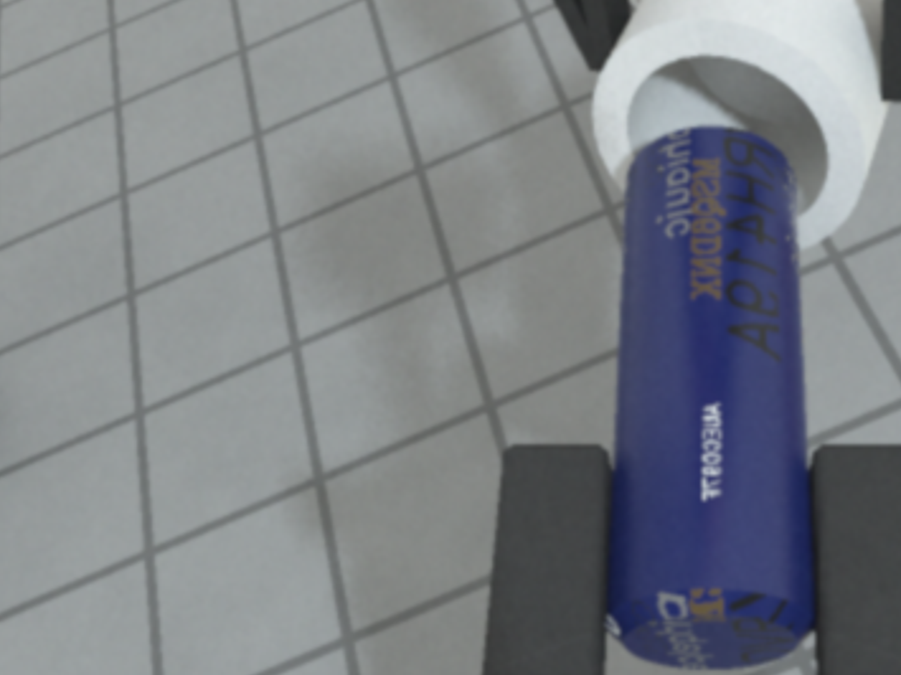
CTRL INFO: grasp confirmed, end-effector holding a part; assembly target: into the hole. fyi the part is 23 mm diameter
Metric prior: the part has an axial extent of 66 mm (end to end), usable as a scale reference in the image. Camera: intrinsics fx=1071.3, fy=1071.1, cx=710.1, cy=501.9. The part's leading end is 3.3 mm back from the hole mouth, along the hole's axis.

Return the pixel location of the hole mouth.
(726, 149)
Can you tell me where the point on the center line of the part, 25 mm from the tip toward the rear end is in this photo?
(710, 330)
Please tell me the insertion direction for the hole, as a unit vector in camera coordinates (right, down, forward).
[0.28, -0.81, 0.52]
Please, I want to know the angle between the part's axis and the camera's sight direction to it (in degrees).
47.3°
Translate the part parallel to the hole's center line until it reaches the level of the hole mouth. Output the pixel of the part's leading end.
(717, 162)
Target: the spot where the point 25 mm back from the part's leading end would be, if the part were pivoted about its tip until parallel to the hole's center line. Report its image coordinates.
(653, 309)
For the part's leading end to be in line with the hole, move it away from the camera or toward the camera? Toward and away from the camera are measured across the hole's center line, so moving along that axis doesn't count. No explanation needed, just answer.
toward
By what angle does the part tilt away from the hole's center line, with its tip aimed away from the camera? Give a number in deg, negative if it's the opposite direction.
-1.4
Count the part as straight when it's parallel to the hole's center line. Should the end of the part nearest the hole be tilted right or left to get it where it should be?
right
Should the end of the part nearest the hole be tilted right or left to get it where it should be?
right
